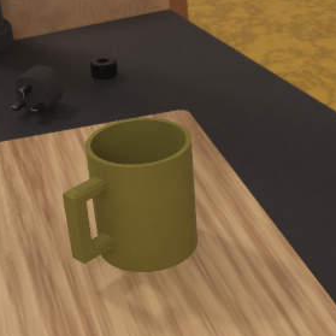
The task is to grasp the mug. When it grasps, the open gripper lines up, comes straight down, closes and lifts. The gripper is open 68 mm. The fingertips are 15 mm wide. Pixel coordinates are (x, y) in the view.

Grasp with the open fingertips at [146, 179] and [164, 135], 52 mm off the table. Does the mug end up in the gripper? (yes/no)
yes
